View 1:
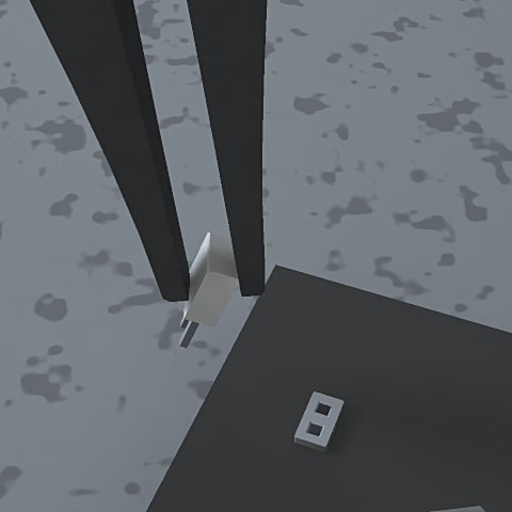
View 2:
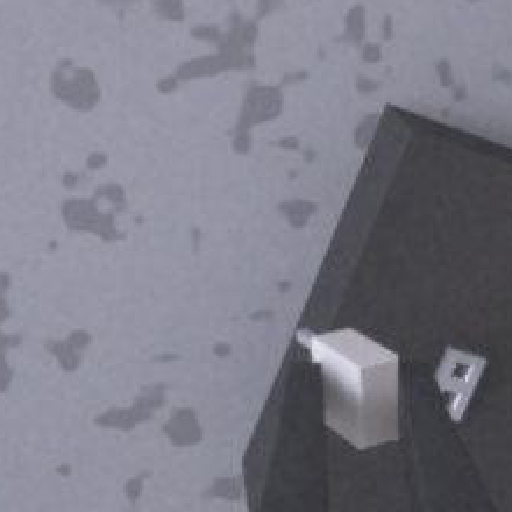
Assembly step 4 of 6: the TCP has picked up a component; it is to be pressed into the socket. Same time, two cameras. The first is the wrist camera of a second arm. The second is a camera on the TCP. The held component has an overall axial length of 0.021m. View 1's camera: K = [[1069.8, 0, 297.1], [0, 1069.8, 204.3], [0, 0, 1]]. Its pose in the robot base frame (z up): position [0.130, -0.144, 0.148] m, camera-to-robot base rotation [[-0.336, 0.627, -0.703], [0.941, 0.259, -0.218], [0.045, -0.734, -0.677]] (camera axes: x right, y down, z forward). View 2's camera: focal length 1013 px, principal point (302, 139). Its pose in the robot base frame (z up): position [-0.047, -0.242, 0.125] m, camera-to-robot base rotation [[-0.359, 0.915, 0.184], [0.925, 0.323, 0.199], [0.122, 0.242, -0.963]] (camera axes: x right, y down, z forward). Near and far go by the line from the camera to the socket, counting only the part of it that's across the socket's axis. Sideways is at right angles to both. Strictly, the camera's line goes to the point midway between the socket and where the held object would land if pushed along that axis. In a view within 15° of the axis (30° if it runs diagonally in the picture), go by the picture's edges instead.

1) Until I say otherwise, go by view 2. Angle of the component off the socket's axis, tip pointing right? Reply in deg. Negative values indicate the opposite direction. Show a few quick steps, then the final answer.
Tip at (301, 350)
20 mm back along its center line: (374, 399)
If it were straight, that would be at (320, 420)
The difference has a component of 57.0 px right
At about 7.83 px/mm, that's 57.0 / 7.83 = 7.3 mm
Its rear end leans asin(7.3 / 20) = 21° that way, so its tip points left
Answer: -21

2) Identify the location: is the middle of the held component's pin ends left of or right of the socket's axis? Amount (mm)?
Left, 19.6 mm

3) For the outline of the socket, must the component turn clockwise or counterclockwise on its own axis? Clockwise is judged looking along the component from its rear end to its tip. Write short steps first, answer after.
Across its tip, its midline runs from (300, 329) to (302, 372)
Matched to the socket, that would run from (308, 329) to (294, 372)
So it's rolled about 21° counterclockwise
Answer: Clockwise

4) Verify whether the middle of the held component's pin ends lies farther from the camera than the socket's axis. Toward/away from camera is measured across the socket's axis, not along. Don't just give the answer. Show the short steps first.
View 2: tip at (301, 350), socket at (455, 385)
View 1: tip at (183, 334), socket at (319, 418)
Let g be the gap along the axis, d the offset away from view 2's camera, and s the offset to the right in view 2
s ≈ -19.6 mm
In view 2 it looks -14.8 mm out along the axis: 0.52 g + 0.85 d + 0.09 s = -14.8
In view 1 it looks 12.9 mm out along the axis: 0.59 g - 0.7 d + 0.4 s = 12.9
Solving: g = 9.8 mm, d = -21.3 mm
Answer: No
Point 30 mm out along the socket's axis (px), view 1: (329, 313)
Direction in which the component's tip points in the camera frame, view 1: [-0.40, 0.74, 0.55]
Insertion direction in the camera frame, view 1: [-0.05, 0.73, 0.68]
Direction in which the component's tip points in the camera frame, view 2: [-0.47, -0.13, 0.87]
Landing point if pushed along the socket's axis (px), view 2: (294, 323)
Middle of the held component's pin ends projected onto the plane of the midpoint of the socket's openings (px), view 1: (185, 366)

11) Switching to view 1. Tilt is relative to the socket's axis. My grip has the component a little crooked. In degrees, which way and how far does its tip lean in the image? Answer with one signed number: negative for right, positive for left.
21°

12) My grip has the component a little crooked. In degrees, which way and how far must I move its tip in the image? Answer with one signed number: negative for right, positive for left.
-21°
